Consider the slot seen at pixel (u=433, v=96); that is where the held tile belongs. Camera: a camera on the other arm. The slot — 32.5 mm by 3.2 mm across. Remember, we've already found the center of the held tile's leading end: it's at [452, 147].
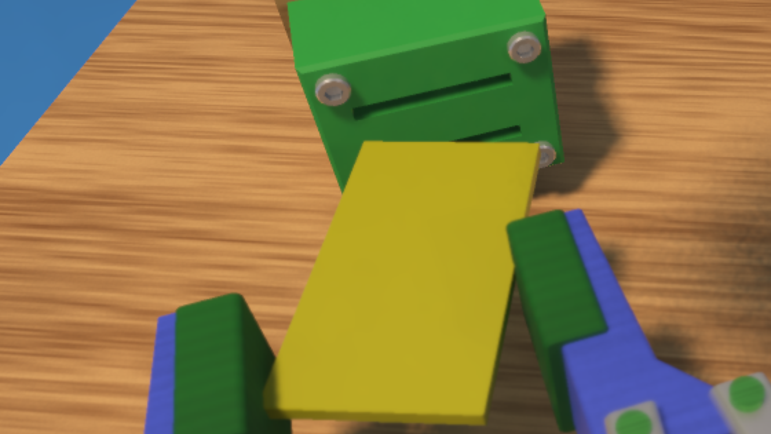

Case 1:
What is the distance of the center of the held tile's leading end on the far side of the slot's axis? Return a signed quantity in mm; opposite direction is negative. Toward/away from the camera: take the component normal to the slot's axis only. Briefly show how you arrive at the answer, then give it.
Tip at [452, 147], slot at [433, 96]
Gap along the axis ≈ 23.8 mm
Pushed straight in, it lands at [431, 71]
Its miss has a component of 24.8 px to the near side
Scale that way ≈ 4.07 px/mm
Offset = 24.8 / 4.07 = 6.1 mm
Final answer: -6.1
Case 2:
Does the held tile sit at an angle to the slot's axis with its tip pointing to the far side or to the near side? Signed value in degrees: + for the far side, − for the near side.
2
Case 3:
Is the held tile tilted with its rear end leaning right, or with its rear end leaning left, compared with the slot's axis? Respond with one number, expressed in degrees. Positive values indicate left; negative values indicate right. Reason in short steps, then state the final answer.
Tip at [452, 147]
50 mm back along its center line: [383, 375]
If it were straight, that would be at [513, 362]
The difference has a component of 129.2 px left
At about 7.05 px/mm, that's 129.2 / 7.05 = 18.3 mm
Its rear end leans asin(18.3 / 50) = 21° that way, so its tip points right
Final answer: 21
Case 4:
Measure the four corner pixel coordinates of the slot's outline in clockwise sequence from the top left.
[350, 108], [510, 72], [512, 84], [354, 120]
